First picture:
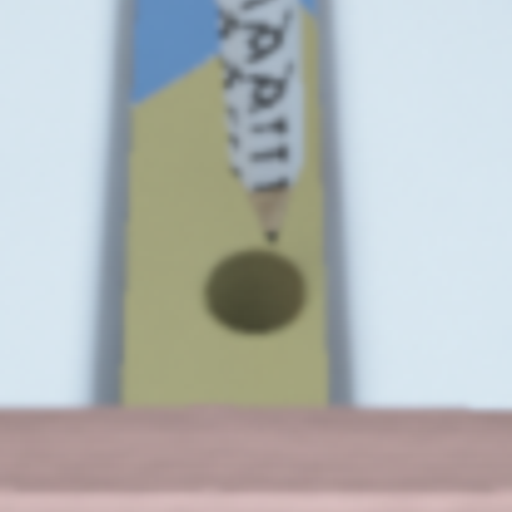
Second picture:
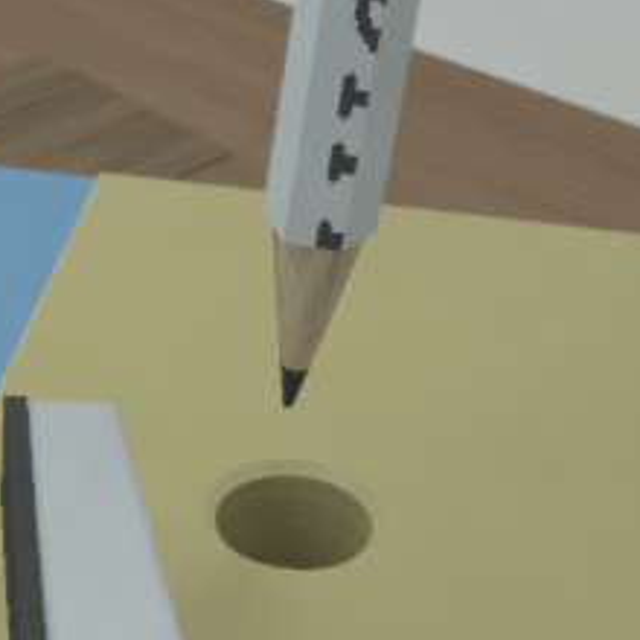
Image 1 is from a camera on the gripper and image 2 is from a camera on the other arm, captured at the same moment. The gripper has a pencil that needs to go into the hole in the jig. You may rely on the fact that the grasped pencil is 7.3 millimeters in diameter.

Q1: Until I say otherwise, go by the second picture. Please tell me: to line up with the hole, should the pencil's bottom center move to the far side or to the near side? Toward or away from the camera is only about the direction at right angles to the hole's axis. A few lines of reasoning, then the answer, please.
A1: The second picture: bottom at (288,404), hole at (294,512)
The first picture: bottom at (272,242), hole at (255,287)
Let g be the gap along the axis, d the offset away from the second picture's camera, and s the offset to the right in the second picture
s ≈ -1.0 mm
In the second picture it looks 7.3 mm out along the axis: 0.79 g + 0.61 d = 7.3
In the first picture it looks 5.0 mm out along the axis: 0.46 g - 0.62 d + 0.63 s = 5.0
Solving: g = 10.3 mm, d = -1.4 mm
Final answer: far side
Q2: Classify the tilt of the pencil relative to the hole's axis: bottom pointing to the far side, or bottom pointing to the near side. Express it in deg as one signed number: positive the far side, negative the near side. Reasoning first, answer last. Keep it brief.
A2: If it were straight, the pencil would be seen about 55° from end-on
It's seen about 54° from end-on
Its top leans 55 - 54 = 1° to the near side, so its bottom points to the far side
Final answer: 1
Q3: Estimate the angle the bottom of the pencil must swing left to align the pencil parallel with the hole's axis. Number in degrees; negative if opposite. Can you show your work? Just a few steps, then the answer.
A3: Bottom at (288,404)
20 mm back along its center line: (331,149)
If it were straight, that would be at (309,145)
The difference has a component of 22.6 px right
At about 16.16 px/mm, that's 22.6 / 16.16 = 1.4 mm
Its top leans asin(1.4 / 20) = 4° that way, so its bottom points left
Final answer: -4
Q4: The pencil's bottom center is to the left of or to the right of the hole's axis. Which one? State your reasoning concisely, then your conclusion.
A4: Bottom at (288,404), hole at (294,512)
Gap along the axis ≈ 10.3 mm
Pushed straight in, it lands at (278,523)
Its miss has a component of 14.8 px left
Scale that way ≈ 14.21 px/mm
Offset = 14.8 / 14.21 = 1.0 mm
Final answer: left
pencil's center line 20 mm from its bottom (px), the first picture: (266,134)
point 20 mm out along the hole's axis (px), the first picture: (255,199)
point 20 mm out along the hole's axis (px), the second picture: (314,274)
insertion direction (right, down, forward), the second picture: [0.03, 0.82, 0.57]
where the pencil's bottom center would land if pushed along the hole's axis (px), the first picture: (271,285)
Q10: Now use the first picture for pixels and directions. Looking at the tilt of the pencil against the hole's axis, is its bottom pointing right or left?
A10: right
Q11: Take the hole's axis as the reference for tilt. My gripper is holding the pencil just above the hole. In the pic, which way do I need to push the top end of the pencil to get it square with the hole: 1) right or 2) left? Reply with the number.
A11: 1
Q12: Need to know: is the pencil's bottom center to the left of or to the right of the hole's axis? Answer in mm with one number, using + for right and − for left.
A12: 1.8
